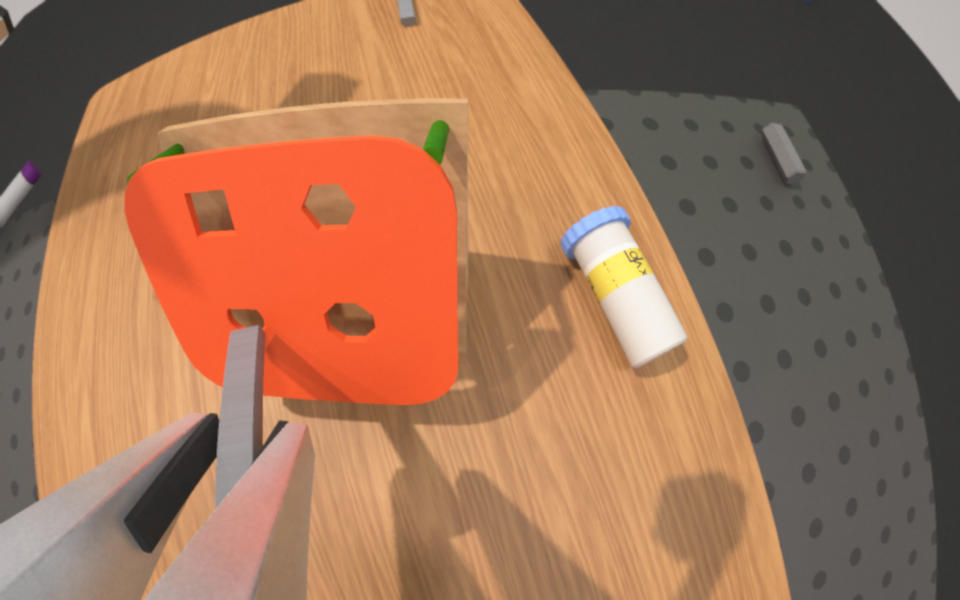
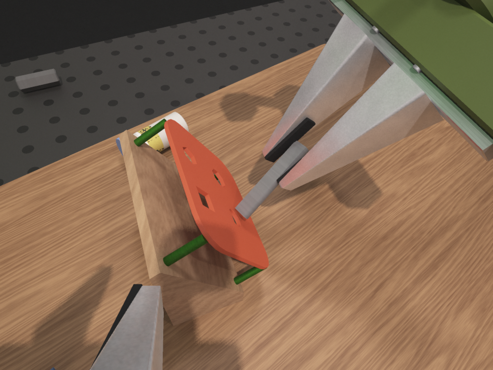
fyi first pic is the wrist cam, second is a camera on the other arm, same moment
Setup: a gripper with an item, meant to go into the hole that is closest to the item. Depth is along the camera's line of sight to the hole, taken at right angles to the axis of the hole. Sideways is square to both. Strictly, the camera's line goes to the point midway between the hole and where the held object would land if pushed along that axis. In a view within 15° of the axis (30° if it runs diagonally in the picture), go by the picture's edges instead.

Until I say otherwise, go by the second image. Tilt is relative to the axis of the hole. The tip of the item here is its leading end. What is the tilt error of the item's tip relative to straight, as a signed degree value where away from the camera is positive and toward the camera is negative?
-9°
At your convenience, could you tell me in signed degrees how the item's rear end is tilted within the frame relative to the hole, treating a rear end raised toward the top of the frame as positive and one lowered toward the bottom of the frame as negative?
+17°
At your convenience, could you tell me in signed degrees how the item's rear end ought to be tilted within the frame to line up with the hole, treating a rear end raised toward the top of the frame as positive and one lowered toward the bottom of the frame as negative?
-17°
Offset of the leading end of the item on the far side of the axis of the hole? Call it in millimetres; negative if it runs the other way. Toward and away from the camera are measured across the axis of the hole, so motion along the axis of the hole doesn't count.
3
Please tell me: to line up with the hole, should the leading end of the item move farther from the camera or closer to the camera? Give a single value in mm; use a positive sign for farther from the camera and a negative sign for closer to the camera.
-3
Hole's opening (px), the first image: (245, 320)
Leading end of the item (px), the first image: (247, 336)
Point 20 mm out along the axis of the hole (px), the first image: (218, 369)
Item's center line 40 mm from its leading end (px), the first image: (240, 450)
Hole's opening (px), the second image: (235, 217)
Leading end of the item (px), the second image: (241, 213)
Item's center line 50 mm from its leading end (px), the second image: (293, 155)
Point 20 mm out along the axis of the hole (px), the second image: (261, 201)
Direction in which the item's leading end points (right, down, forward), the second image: [-0.67, 0.74, 0.02]
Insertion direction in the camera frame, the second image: [-0.83, 0.52, 0.20]
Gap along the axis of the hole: 4 mm
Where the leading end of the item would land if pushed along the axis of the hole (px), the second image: (236, 216)
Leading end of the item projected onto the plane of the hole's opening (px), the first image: (252, 327)
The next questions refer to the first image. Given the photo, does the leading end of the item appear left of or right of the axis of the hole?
Right
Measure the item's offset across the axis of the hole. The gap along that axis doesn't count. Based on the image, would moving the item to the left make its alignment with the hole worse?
No
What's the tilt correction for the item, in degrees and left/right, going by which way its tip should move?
14° right
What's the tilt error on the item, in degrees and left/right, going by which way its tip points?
14° left
